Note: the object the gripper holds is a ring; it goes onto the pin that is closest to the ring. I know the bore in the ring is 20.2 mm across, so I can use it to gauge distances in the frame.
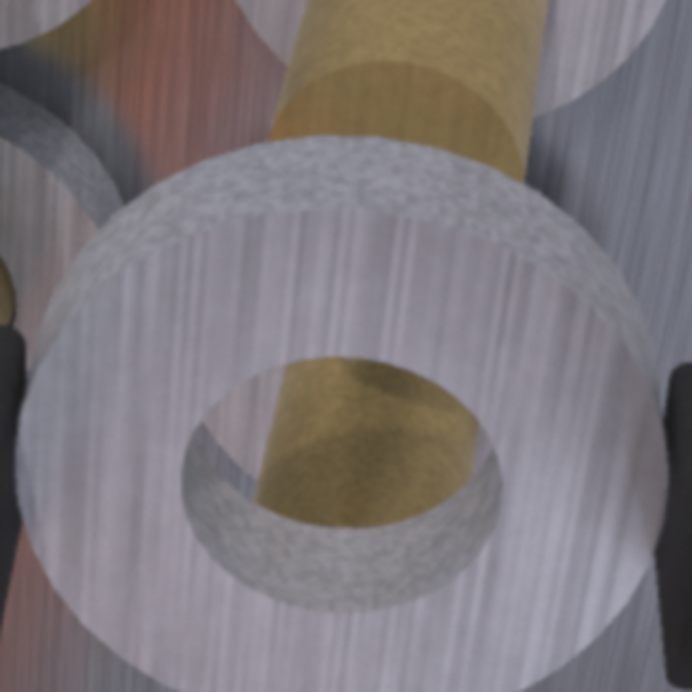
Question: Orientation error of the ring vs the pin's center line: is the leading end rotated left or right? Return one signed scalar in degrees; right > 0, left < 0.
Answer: -5.0
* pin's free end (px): (392,178)
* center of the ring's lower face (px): (345,407)
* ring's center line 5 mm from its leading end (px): (343,453)
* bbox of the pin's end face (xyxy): [263, 61, 523, 288]
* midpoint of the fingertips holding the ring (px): (344,424)
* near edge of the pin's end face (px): (416,64)
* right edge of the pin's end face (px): (520,204)
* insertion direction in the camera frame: [0.11, -0.61, 0.78]
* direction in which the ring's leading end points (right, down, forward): [0.02, -0.62, 0.78]
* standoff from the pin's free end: 0.0293 m
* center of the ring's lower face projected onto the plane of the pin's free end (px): (392,178)
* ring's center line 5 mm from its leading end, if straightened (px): (336,452)
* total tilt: 5.1°
